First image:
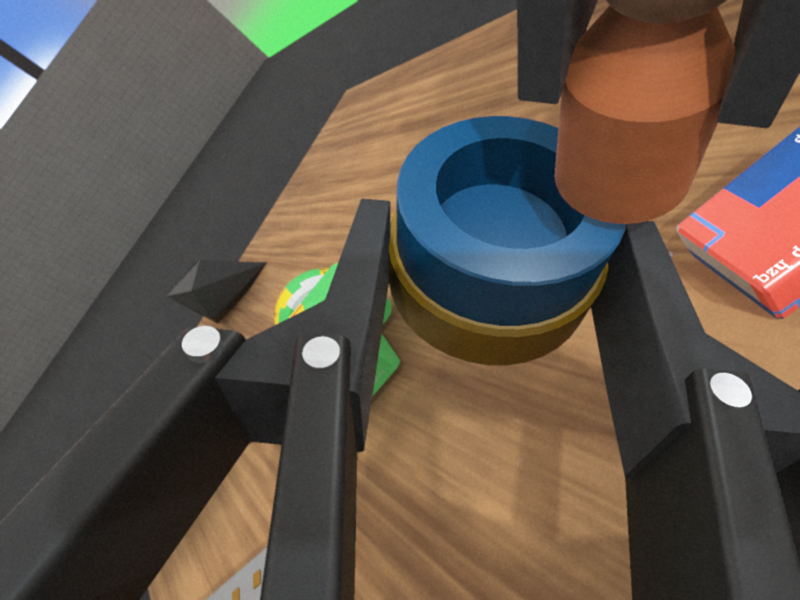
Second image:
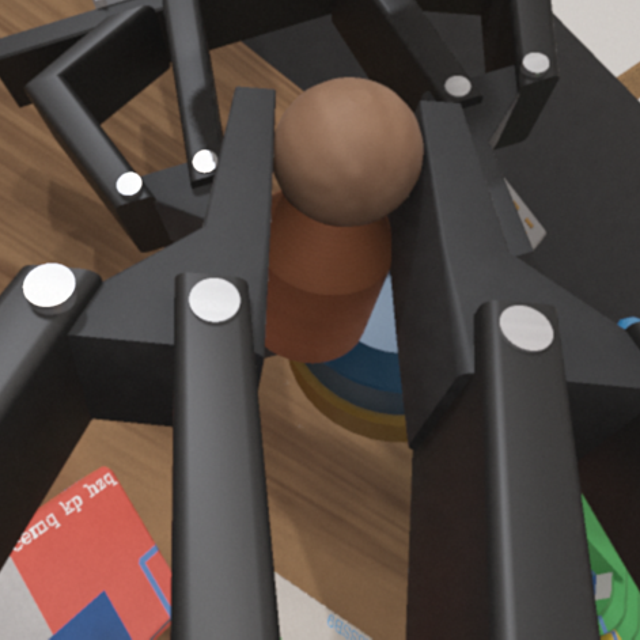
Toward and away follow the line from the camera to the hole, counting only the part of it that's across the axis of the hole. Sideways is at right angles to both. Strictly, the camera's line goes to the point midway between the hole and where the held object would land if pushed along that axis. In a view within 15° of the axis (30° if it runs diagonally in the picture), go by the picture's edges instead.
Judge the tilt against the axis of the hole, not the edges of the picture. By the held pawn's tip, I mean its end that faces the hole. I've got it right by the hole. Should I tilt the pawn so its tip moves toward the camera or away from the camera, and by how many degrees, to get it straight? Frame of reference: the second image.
Tip away from the camera, 8°
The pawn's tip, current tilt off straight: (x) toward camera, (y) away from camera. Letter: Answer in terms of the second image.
x
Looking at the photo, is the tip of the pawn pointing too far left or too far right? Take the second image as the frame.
It's pointing too far left.
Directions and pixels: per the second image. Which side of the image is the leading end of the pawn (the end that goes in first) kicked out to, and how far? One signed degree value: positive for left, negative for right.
10°
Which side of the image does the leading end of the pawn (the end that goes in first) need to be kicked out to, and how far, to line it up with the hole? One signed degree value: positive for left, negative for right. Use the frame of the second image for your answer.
-10°
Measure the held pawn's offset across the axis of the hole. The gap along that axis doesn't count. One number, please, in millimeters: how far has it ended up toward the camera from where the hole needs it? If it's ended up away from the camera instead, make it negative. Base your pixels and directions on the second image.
+7 mm
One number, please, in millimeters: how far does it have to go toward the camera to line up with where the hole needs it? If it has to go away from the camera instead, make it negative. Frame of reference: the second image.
-7 mm
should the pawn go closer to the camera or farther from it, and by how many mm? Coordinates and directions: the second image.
farther from the camera, 7 mm
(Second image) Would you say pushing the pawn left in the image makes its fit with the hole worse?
Yes
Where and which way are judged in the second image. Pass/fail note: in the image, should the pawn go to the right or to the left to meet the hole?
To the right
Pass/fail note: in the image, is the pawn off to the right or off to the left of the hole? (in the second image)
Off to the left
